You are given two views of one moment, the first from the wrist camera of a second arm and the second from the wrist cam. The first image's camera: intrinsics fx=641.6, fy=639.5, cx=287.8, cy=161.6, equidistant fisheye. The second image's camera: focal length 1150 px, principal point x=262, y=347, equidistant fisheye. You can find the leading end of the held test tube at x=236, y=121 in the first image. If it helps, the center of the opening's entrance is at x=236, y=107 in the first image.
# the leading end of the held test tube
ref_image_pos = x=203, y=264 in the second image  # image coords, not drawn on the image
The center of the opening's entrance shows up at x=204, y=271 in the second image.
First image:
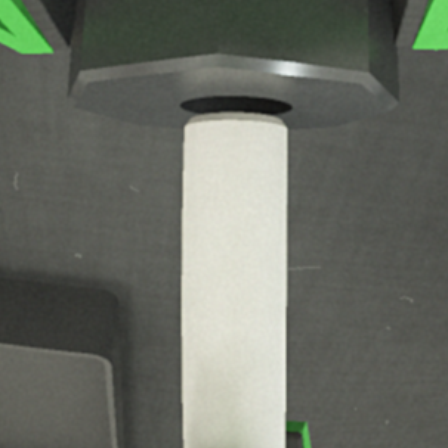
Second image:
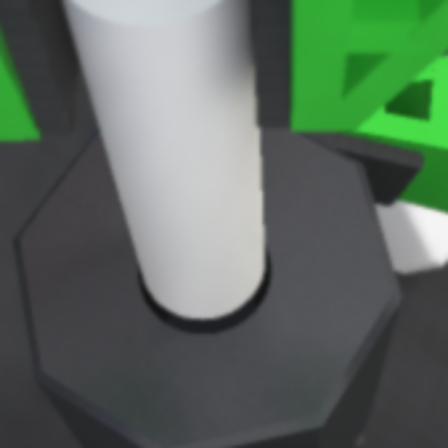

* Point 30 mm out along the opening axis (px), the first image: x=233, y=349
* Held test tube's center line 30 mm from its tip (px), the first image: x=233, y=362
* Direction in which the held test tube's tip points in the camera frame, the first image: [0.01, -0.99, 0.11]
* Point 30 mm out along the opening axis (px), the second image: x=181, y=131
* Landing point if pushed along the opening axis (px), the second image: x=204, y=271
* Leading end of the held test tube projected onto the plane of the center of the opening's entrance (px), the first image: x=236, y=107
